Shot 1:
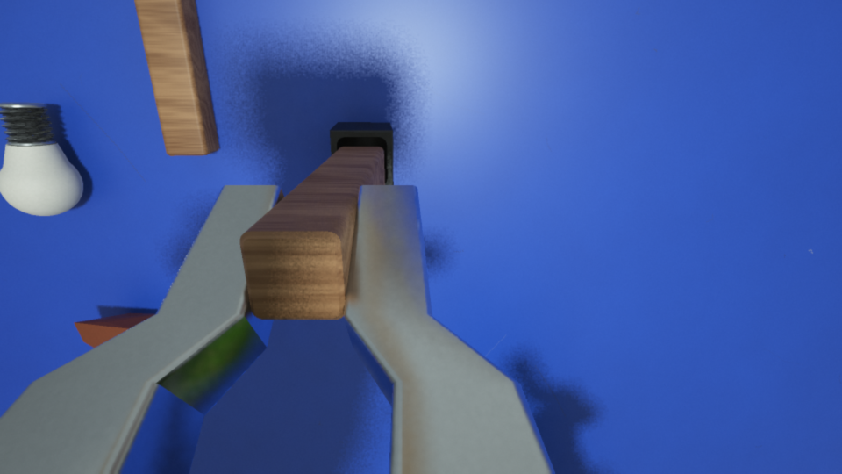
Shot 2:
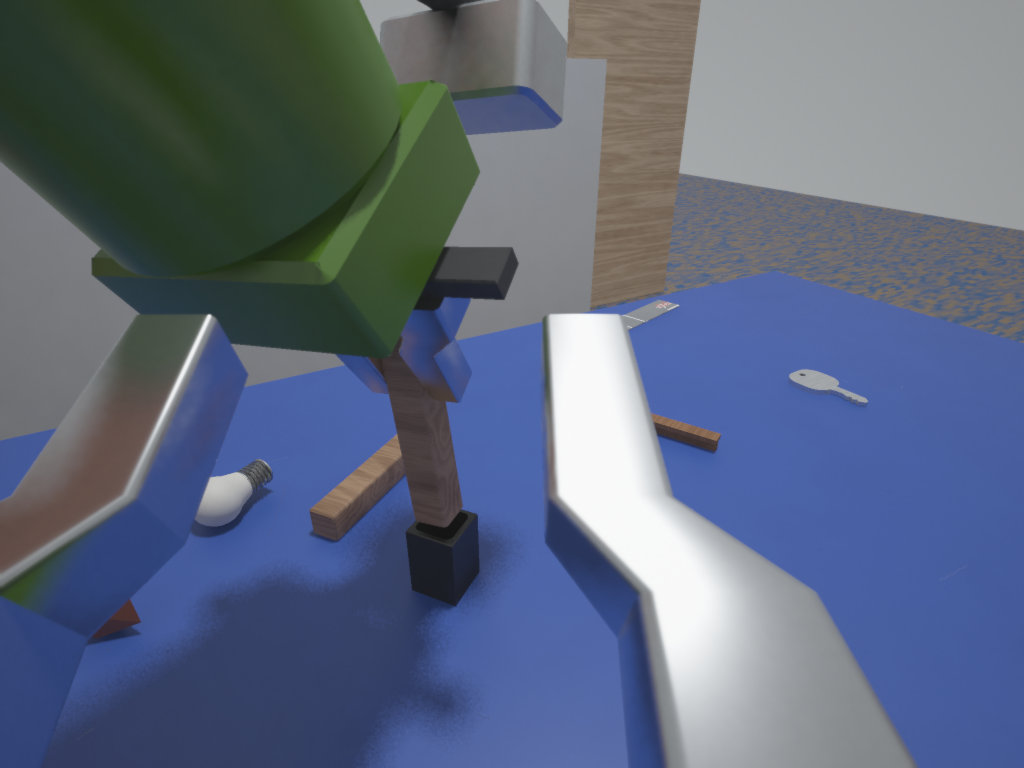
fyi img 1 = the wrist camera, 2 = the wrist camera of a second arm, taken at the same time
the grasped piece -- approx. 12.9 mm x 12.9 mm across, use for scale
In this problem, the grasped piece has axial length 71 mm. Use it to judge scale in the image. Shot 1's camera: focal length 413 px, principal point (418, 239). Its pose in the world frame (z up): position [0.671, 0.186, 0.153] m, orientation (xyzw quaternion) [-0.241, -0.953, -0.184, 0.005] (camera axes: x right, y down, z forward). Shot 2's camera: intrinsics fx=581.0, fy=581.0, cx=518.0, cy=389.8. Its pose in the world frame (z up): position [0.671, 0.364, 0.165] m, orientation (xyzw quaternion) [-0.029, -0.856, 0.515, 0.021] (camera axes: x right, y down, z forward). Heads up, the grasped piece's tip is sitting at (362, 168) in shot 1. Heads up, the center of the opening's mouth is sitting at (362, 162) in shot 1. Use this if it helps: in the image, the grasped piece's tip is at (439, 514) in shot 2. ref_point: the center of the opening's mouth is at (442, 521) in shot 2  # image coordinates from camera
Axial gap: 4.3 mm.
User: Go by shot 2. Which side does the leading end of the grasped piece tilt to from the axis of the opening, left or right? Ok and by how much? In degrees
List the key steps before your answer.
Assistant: Leading end at (439, 514)
50 mm back along its center line: (415, 384)
If it were straight, that would be at (430, 386)
The difference has a component of 14.8 px left
At about 3.3 px/mm, that's 14.8 / 3.3 = 4.5 mm
Its rear end leans asin(4.5 / 50) = 5° that way, so its leading end points right
Final answer: 5 deg right
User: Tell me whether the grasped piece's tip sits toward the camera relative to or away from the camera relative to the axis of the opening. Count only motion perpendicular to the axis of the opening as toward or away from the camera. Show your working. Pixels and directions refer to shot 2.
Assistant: Leading end at (439, 514), opening at (442, 521)
Gap along the axis ≈ 4.3 mm
Pushed straight in, it lands at (440, 523)
Its miss has a component of 1.9 px toward the camera
Scale that way ≈ 1.89 px/mm
Offset = 1.9 / 1.89 = 1.0 mm
Final answer: Toward
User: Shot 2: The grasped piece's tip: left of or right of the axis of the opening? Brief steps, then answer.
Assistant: Leading end at (439, 514), opening at (442, 521)
Gap along the axis ≈ 4.3 mm
Pushed straight in, it lands at (440, 523)
Its miss has a component of 1.9 px left
Scale that way ≈ 2.89 px/mm
Offset = 1.9 / 2.89 = 0.7 mm
Final answer: Left
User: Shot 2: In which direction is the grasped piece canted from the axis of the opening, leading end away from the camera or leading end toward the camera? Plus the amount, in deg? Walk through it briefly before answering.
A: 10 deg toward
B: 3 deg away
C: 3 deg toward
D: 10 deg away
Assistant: If it were straight, the grasped piece would be seen about 50° from end-on
It's seen about 53° from end-on
Its rear end leans 53 - 50 = 3° away from the camera, so its leading end points toward the camera
Final answer: C
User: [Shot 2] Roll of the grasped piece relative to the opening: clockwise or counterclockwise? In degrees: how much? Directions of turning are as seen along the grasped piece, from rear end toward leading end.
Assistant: 1 deg counterclockwise
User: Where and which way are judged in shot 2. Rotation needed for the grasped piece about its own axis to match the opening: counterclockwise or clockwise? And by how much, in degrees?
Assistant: 1 deg clockwise
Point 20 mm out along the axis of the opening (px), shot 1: (360, 175)
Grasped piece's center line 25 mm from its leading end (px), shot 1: (348, 190)
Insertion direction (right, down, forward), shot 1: [-0.10, -0.35, 0.93]
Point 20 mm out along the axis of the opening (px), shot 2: (438, 475)
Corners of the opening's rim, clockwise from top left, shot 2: (435, 504), (470, 514), (450, 541), (412, 528)
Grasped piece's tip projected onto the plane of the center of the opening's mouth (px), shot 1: (362, 166)
